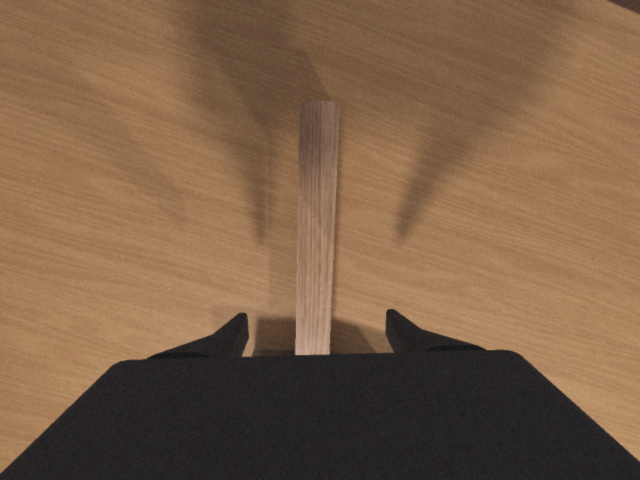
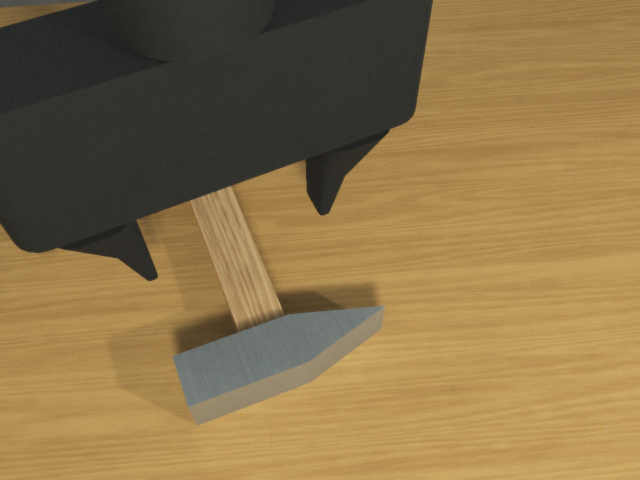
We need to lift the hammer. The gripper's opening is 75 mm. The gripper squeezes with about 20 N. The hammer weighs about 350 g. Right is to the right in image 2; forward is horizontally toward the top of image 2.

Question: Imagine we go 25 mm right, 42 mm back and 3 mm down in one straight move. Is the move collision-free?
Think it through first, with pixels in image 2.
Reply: Path of the gripper's tip: (235, 232) to (290, 322)
Height above the table: 38 mm to 35 mm
Nothing is in the way.
Answer: Yes.
